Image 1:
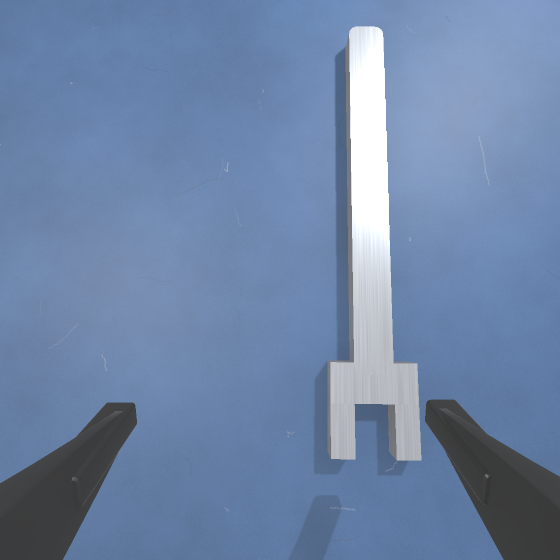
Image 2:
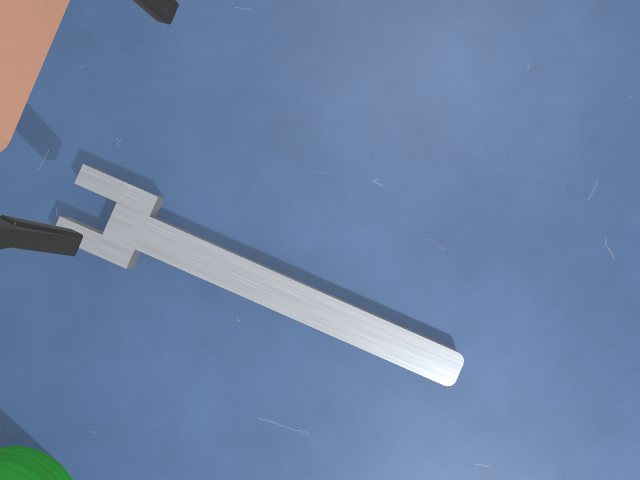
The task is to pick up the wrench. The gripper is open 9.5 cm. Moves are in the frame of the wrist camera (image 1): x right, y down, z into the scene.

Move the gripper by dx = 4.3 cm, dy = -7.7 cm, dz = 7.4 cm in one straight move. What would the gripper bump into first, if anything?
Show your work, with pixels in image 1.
Path of the gripper's tip: [280, 412] to [358, 219]
Height above the table: 5.1 cm to -1.1 cm
After 9.4 cm, a finger hits the table at [445, 248].
Answer: The table

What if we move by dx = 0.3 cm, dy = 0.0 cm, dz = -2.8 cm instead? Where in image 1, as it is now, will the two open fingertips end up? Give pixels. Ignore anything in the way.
[101, 456] and [483, 453]

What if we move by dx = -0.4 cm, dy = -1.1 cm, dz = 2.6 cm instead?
[152, 362] and [387, 360]

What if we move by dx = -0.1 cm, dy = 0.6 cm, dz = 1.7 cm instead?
[153, 411] and [403, 409]
